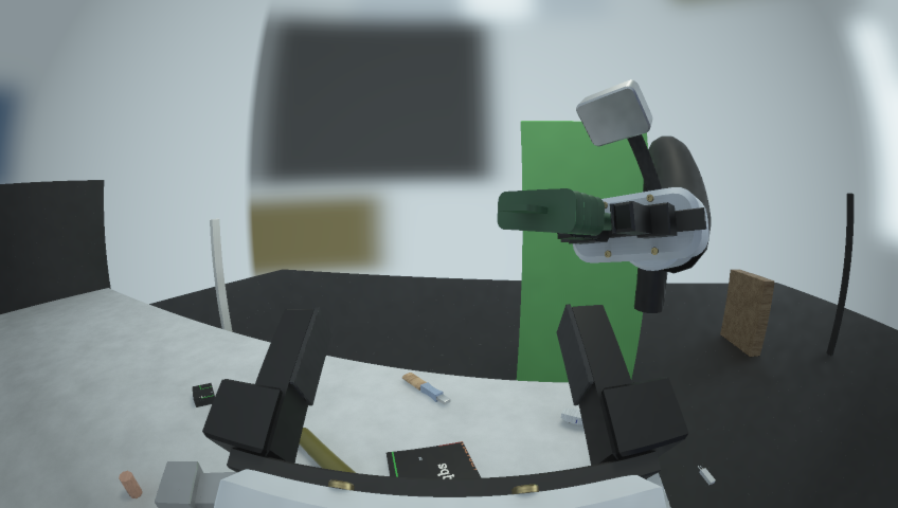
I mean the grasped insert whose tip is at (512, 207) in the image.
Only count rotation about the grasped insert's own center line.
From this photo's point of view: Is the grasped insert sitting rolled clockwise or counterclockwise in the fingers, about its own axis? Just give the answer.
Clockwise
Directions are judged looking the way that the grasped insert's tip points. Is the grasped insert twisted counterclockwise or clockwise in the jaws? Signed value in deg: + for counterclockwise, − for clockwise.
9
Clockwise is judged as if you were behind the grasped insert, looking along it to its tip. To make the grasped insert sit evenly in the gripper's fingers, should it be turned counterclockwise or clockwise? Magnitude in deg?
Clockwise, 9°
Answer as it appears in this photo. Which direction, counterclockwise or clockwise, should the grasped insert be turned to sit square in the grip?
Counterclockwise
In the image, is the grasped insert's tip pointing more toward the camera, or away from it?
Toward
